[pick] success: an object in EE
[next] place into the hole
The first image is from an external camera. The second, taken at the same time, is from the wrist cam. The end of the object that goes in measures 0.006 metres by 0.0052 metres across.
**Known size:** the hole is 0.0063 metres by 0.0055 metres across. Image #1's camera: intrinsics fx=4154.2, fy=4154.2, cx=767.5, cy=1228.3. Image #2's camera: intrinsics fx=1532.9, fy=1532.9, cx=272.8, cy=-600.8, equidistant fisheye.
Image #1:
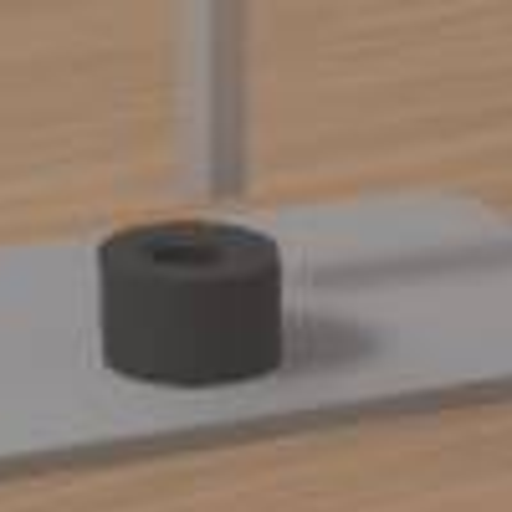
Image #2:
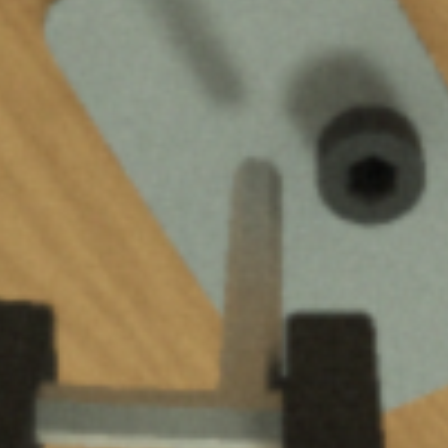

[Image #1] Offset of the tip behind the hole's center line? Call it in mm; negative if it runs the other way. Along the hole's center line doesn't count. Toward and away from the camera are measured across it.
13.6

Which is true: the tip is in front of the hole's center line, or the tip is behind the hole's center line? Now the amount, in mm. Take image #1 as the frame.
behind, 13.6 mm

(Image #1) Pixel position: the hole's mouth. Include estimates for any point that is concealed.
(189, 249)

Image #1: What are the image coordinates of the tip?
(213, 188)

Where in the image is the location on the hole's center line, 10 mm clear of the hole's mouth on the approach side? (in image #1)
(185, 115)

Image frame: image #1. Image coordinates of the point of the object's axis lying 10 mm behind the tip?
(213, 58)

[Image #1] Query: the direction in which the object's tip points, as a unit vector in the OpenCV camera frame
[-0.07, 0.84, 0.54]

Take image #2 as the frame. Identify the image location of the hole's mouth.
(371, 179)

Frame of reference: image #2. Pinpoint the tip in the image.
(257, 175)

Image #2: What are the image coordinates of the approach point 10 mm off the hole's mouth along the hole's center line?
(374, 218)

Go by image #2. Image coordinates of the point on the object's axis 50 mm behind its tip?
(249, 402)

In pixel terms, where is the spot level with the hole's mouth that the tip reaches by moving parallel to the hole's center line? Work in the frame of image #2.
(257, 174)

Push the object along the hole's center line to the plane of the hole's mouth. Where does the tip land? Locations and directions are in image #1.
(213, 191)
